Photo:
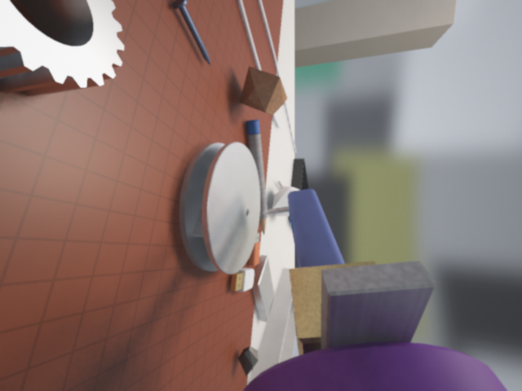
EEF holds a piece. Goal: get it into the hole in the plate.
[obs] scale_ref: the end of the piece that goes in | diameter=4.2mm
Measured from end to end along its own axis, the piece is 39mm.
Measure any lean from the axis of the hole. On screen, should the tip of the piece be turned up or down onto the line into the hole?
up
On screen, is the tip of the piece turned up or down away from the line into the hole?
down
